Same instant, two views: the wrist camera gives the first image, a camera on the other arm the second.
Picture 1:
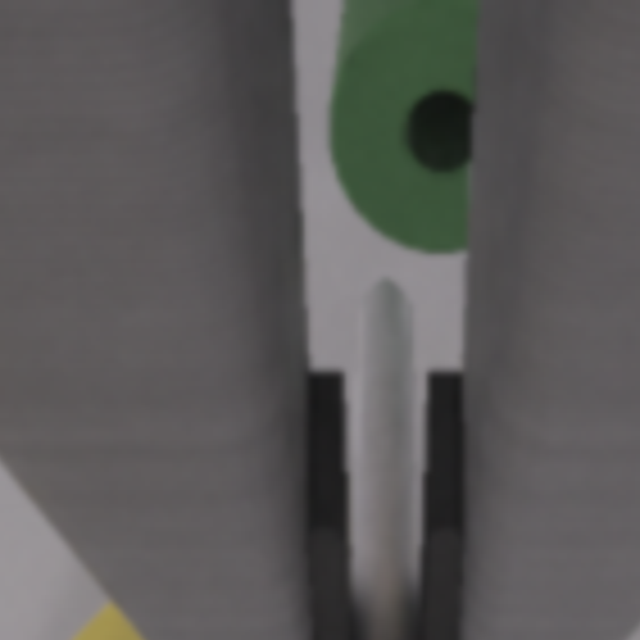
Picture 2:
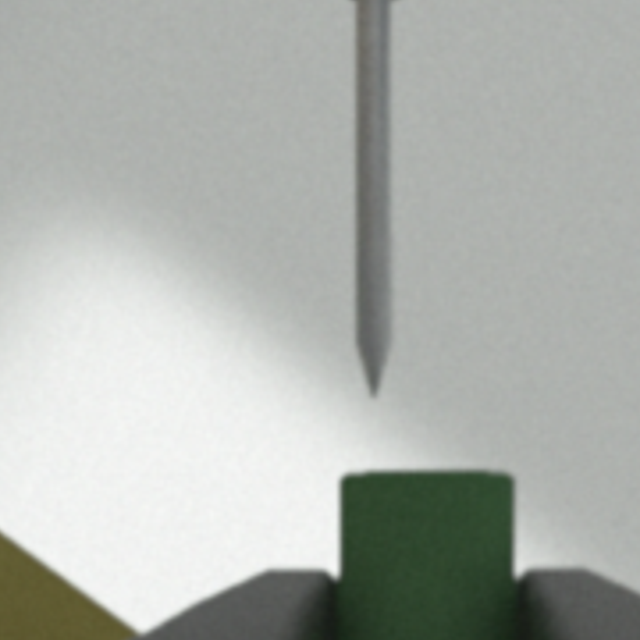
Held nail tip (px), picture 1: (385, 280)
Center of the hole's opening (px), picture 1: (443, 134)
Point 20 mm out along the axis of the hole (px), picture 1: (443, 253)
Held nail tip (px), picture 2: (373, 397)
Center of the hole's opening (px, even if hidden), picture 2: (426, 473)
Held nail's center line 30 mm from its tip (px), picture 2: (373, 61)
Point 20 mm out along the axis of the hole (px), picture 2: (426, 233)
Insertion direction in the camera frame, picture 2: [0.00, 0.98, -0.22]
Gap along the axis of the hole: 0.0067 m
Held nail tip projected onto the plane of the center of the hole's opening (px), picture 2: (373, 477)
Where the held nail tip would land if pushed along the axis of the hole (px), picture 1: (387, 241)
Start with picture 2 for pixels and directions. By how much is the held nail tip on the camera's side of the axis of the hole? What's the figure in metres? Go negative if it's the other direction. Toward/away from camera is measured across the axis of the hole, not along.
-0.0056
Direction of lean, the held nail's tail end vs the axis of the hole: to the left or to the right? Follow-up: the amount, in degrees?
Left, 0.5°
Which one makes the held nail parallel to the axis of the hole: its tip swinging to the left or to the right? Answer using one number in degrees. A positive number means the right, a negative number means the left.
-0.5
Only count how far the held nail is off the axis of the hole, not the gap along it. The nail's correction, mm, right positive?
4.4 mm
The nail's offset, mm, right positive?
-4.4 mm
